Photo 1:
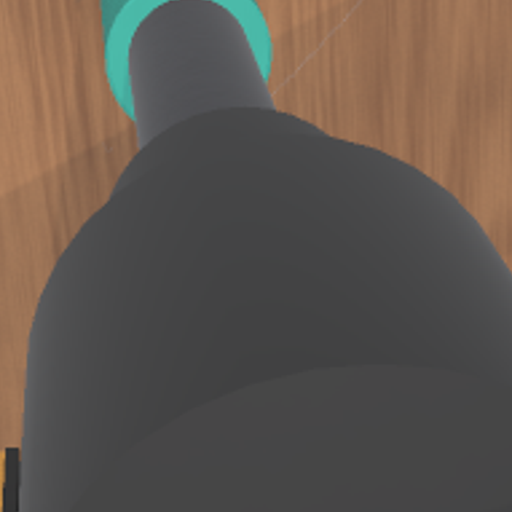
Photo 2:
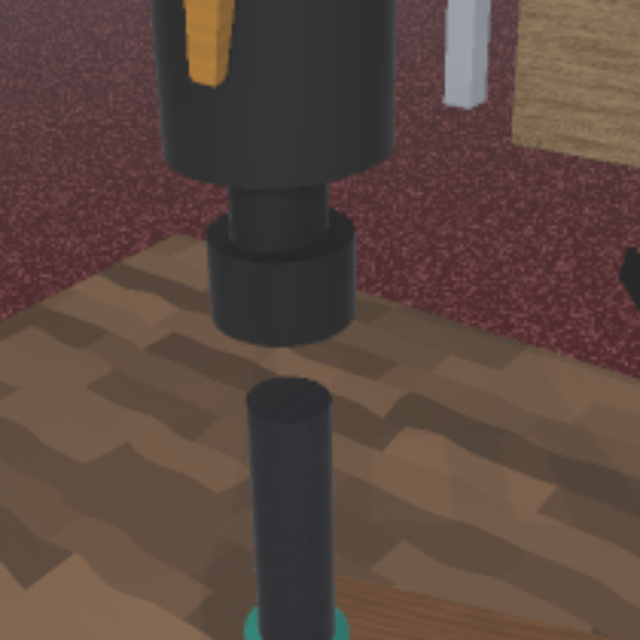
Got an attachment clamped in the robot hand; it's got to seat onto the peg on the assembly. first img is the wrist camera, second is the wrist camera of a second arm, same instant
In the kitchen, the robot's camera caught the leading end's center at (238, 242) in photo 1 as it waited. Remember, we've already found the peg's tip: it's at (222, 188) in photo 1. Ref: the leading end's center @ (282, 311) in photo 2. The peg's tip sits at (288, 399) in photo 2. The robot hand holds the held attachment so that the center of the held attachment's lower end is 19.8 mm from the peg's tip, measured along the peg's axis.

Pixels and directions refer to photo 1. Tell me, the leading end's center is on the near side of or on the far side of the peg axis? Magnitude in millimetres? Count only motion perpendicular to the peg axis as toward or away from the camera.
near side, 0.5 mm
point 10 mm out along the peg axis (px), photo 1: (230, 217)
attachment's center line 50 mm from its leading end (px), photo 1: (295, 462)
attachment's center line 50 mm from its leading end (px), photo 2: (273, 56)
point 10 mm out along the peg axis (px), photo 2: (287, 356)
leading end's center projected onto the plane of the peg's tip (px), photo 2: (286, 398)
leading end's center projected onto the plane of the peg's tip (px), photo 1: (222, 183)
